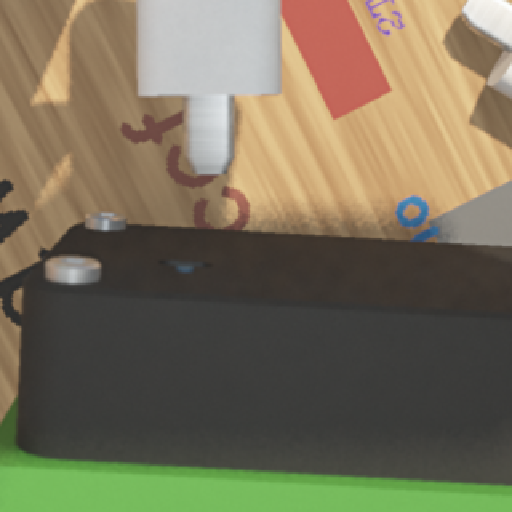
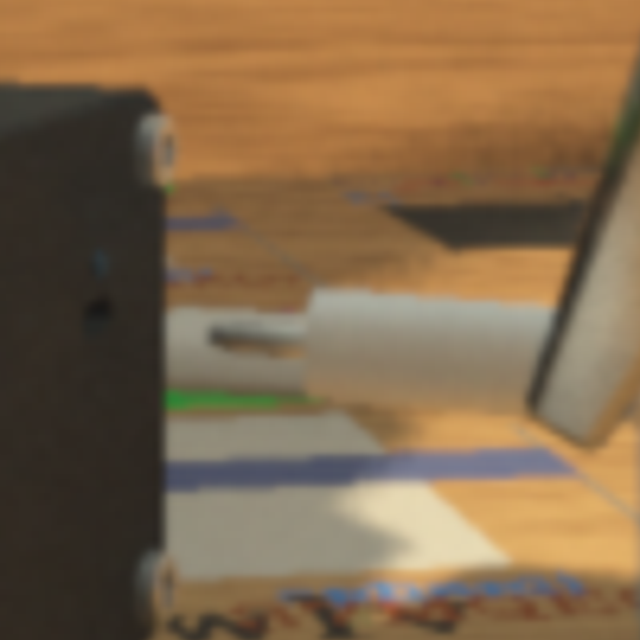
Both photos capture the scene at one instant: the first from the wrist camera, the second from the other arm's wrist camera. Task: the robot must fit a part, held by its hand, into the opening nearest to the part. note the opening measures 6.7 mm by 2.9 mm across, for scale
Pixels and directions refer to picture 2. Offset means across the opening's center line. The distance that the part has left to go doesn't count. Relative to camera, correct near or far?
Far

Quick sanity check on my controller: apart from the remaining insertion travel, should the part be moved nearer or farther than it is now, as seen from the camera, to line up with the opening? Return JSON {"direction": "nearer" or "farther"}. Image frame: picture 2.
{"direction": "farther"}

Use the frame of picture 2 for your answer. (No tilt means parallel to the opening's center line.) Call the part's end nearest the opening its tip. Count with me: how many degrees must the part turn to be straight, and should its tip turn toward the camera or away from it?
4 degrees, away from the camera.

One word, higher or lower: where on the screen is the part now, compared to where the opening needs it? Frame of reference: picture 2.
lower

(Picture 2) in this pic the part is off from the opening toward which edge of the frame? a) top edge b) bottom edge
b
